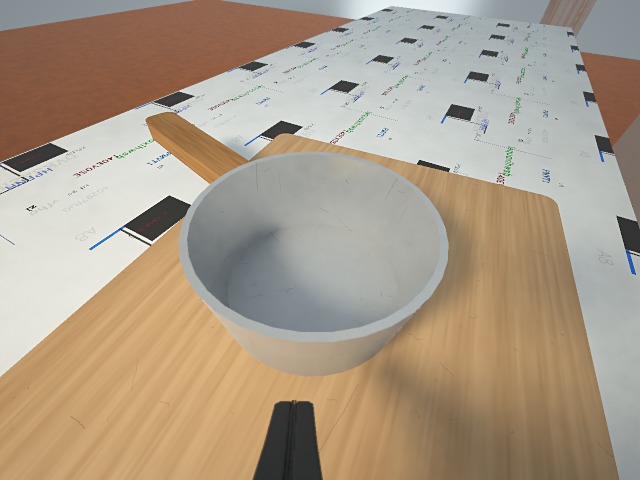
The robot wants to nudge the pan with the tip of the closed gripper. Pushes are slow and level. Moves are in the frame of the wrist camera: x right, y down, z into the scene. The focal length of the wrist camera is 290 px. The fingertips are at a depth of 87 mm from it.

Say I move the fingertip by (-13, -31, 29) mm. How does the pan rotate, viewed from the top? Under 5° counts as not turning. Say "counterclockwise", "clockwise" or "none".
clockwise

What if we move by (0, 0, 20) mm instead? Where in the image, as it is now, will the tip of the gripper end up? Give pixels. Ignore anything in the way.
(298, 376)

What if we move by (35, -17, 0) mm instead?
(410, 351)
